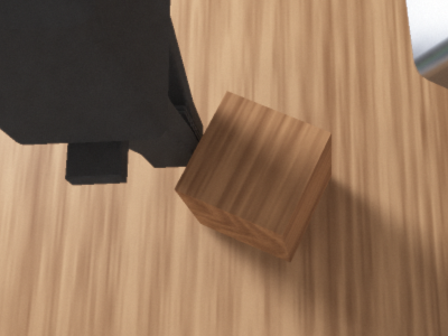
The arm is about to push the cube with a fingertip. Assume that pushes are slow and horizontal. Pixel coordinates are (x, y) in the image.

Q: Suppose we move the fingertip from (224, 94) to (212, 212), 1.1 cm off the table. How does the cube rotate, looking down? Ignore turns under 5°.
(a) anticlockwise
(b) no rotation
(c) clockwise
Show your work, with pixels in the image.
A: In the image, it goes mostly down.
The center of mass is at (260, 181). Projected to the push's height, it's at (264, 192).
The push's line passes left of the center of mass.
Pushing down, left of the center of mass, turns it counterclockwise.
Answer: a
